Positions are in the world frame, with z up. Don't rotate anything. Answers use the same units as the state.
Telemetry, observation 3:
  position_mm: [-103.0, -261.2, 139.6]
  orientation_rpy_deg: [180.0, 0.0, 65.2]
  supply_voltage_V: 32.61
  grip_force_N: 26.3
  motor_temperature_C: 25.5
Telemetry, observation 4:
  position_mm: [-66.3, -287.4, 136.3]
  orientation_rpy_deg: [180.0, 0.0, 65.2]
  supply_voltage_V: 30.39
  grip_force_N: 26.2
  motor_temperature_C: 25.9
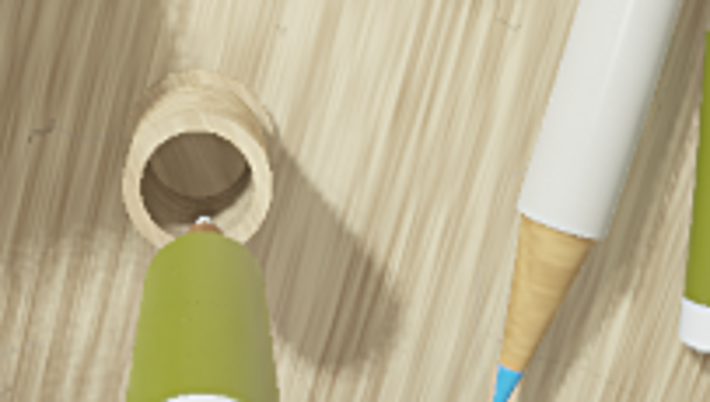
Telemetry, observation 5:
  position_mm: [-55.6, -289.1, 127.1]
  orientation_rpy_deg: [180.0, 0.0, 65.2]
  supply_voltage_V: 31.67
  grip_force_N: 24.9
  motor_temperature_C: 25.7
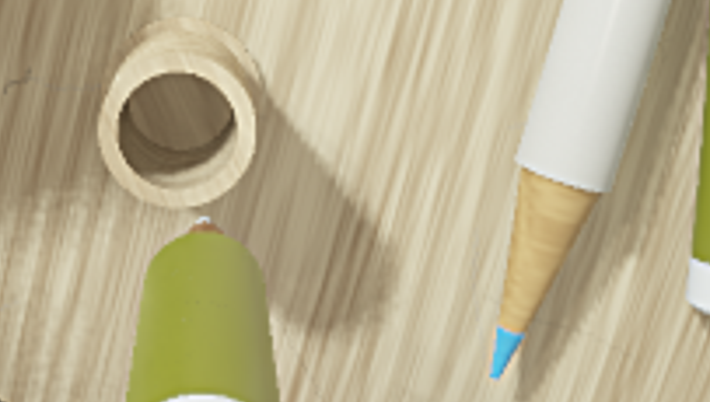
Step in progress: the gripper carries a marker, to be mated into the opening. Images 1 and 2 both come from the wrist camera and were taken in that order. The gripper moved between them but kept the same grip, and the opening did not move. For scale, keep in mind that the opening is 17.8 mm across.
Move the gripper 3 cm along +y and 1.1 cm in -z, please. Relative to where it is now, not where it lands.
[0.0, 30.0, -11.0]
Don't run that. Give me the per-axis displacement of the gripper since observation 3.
[47.4, -27.9, -12.5]
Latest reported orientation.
[180.0, 0.0, 65.2]
